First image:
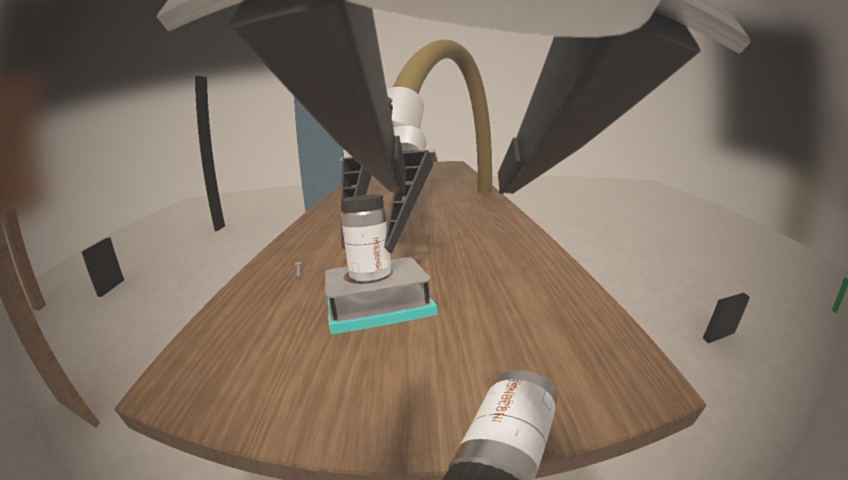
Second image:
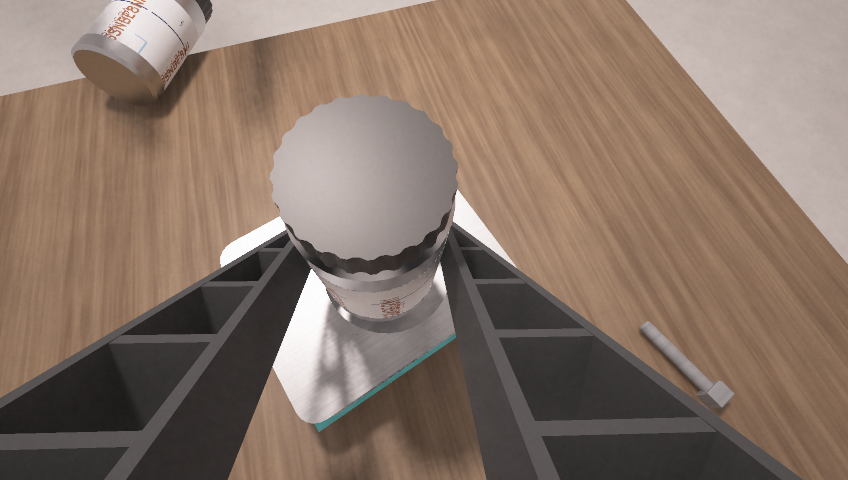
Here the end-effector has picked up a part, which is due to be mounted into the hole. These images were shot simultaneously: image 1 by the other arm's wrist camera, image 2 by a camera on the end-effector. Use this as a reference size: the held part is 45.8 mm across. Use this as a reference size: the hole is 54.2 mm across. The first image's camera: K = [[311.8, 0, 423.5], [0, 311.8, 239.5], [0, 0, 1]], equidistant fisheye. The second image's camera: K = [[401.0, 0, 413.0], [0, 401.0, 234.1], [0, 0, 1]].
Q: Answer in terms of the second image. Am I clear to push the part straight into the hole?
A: Yes. It's lined up and straight, so guide it straight in.
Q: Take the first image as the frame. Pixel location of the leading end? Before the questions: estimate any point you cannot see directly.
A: (370, 274)
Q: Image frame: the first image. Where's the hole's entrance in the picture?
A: (368, 274)
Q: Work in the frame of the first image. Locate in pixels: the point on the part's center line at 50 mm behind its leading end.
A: (364, 229)
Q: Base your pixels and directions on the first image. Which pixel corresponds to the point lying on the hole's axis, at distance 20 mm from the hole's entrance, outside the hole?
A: (365, 256)
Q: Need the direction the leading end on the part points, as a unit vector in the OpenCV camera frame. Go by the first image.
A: [0.07, 0.96, 0.26]
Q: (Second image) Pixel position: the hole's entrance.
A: (387, 268)
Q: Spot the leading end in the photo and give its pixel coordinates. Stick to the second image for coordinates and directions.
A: (380, 267)
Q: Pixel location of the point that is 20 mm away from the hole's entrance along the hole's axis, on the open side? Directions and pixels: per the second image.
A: (386, 254)
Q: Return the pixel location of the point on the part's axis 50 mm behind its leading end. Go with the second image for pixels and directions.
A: (373, 223)
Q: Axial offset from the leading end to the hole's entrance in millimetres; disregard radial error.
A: 0.2 mm
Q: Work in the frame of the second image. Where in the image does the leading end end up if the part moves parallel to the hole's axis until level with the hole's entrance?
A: (380, 268)
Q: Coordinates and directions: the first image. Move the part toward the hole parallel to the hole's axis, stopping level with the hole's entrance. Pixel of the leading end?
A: (370, 274)
